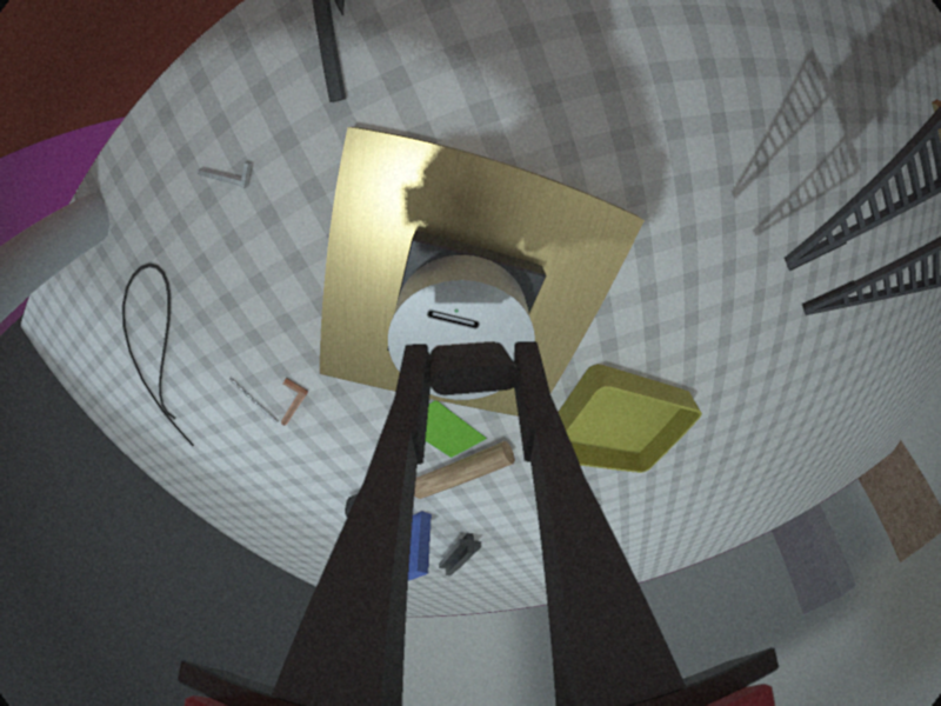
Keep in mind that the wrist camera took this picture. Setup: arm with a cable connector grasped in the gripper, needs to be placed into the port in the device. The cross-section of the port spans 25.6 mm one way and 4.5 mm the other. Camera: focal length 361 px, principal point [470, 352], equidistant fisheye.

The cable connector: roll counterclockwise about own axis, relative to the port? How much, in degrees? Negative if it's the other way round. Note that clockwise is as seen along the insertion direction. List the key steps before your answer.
Across its leading end, its midline runs from [434, 349] to [496, 345]
Matched to the port, that would run from [435, 340] to [494, 354]
So it's rolled about 18° counterclockwise
=> 18
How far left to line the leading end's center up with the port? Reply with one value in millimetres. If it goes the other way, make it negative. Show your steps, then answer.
Leading end at [465, 347], port at [453, 319]
Gap along the axis ≈ 30.0 mm
Pushed straight in, it lands at [465, 309]
Its miss has a component of 11.4 px right
Scale that way ≈ 2.12 px/mm
Offset = 11.4 / 2.12 = 5.4 mm
=> 5.4
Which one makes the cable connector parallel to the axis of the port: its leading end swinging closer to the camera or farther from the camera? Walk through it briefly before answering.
If it were straight, the cable connector would be seen about 37° from end-on
It's seen about 19° from end-on
Its tail end leans 37 - 19 = 18° closer to the camera, so its leading end points farther from the camera
=> closer
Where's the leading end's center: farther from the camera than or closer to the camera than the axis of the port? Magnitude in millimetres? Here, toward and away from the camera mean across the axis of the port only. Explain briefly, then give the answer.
Leading end at [465, 347], port at [453, 319]
Gap along the axis ≈ 30.0 mm
Pushed straight in, it lands at [465, 309]
Its miss has a component of 10.3 px closer to the camera
Scale that way ≈ 1.81 px/mm
Offset = 10.3 / 1.81 = 5.7 mm
=> 5.7 mm closer
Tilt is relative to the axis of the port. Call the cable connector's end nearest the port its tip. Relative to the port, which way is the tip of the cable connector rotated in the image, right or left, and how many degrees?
Left, 5 degrees
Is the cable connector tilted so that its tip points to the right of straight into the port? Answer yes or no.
no
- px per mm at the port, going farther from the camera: 1.8
